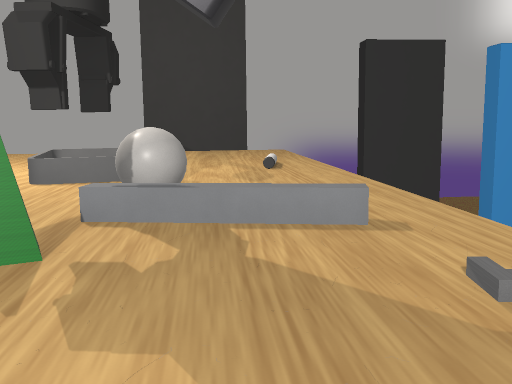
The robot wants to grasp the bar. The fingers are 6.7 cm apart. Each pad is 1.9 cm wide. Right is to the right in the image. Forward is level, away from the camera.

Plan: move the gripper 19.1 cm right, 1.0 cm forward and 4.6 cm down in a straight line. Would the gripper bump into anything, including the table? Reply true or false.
false
